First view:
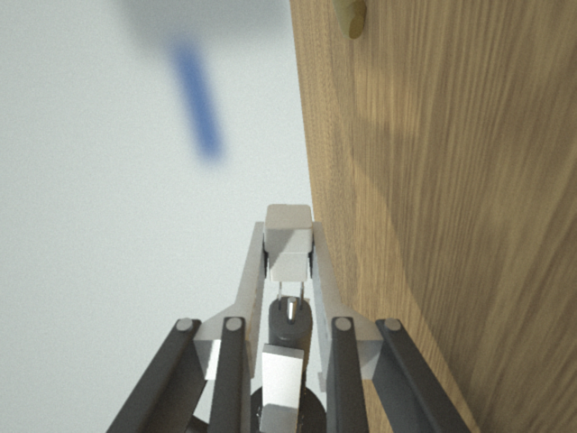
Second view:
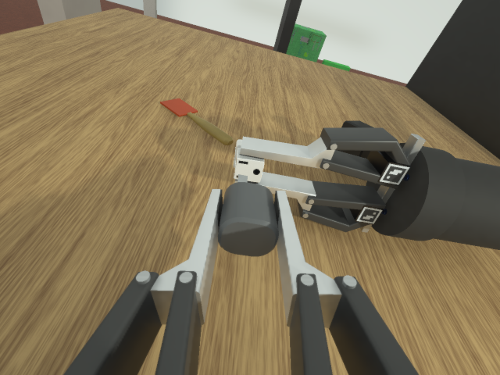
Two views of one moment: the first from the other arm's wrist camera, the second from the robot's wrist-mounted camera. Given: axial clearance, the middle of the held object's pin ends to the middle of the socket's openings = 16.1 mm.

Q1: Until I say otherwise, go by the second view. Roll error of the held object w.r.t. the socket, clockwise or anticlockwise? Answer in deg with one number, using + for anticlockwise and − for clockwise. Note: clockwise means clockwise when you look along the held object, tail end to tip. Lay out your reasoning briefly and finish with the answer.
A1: Across its tip, its midline runs from (236, 182) to (259, 186)
Matched to the socket, that would run from (236, 183) to (259, 186)
So it's rolled about 2° clockwise
Final answer: -2
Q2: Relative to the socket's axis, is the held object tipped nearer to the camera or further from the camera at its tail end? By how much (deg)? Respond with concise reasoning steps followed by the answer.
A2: If it were straight, the held object would be seen about 33° from end-on
It's seen about 31° from end-on
Its tail end leans 33 - 31 = 2° nearer to the camera, so its tip points further from the camera
Final answer: Nearer, 2 degrees
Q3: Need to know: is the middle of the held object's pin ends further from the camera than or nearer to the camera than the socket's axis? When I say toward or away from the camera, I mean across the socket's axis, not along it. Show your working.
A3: The second view: tip at (248, 184), socket at (248, 170)
The first view: tip at (291, 291), socket at (288, 268)
Let g be the gap along the axis, d the offset away from the second view's camera, and s the offset to the right in the second view
s ≈ -0.4 mm
In the second view it looks 9.7 mm out along the axis: 0.5 g + 0.87 d = 9.7
In the first view it looks 12.4 mm out along the axis: 0.77 g + 0.11 d + 0.63 s = 12.4
Solving: g = 16.2 mm, d = 1.9 mm
Final answer: Further
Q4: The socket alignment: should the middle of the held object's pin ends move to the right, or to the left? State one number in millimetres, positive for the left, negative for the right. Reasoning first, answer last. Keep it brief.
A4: Tip at (248, 184), socket at (248, 170)
Gap along the axis ≈ 16.1 mm
Pushed straight in, it lands at (248, 173)
Its miss has a component of 0.5 px to the left
Scale that way ≈ 1.32 px/mm
Offset = 0.5 / 1.32 = 0.4 mm
Final answer: -0.4
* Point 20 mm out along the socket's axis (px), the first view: (288, 296)
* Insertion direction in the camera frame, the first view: [0.00, -0.88, -0.48]
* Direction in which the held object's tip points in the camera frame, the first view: [0.04, -0.87, -0.48]
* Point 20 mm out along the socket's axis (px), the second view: (248, 185)
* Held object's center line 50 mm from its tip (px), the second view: (248, 234)
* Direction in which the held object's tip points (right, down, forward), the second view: [-0.01, -0.53, 0.85]
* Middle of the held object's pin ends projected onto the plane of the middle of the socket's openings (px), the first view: (292, 268)
